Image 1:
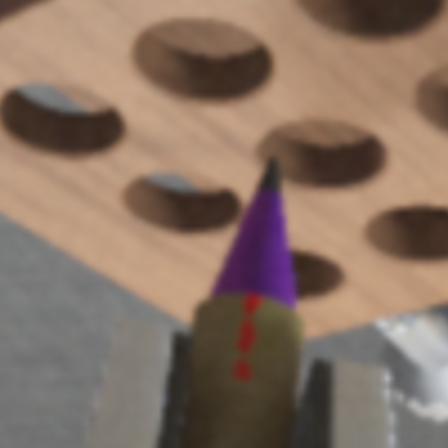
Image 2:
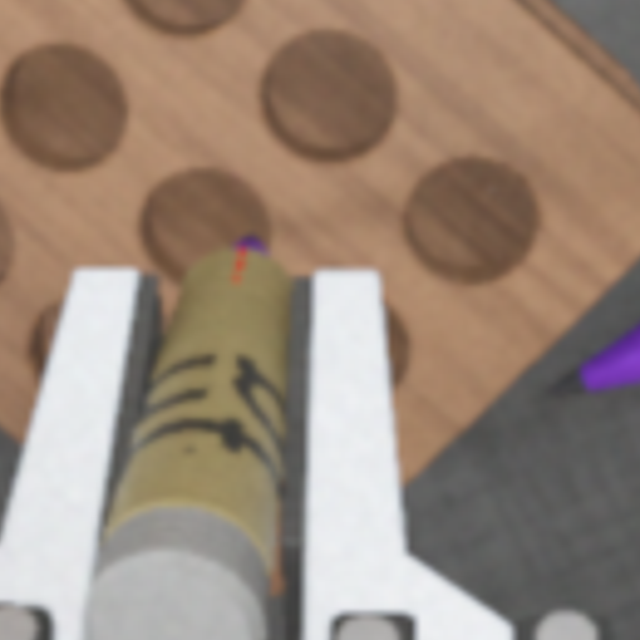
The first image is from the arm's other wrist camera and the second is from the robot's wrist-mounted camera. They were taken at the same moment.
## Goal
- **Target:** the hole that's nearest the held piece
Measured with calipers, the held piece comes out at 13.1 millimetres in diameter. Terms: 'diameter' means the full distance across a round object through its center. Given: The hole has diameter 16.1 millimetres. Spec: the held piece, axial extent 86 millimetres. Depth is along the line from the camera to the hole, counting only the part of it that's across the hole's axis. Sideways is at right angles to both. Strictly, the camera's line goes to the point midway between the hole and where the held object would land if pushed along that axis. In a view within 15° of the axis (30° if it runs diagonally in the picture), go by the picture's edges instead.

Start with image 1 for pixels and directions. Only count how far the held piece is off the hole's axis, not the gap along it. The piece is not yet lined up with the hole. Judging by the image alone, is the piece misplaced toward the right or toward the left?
Toward the left
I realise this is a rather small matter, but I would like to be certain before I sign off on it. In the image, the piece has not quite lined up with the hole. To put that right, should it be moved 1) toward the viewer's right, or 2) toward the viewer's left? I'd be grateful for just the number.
1
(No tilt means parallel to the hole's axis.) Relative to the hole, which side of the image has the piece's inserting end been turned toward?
Right
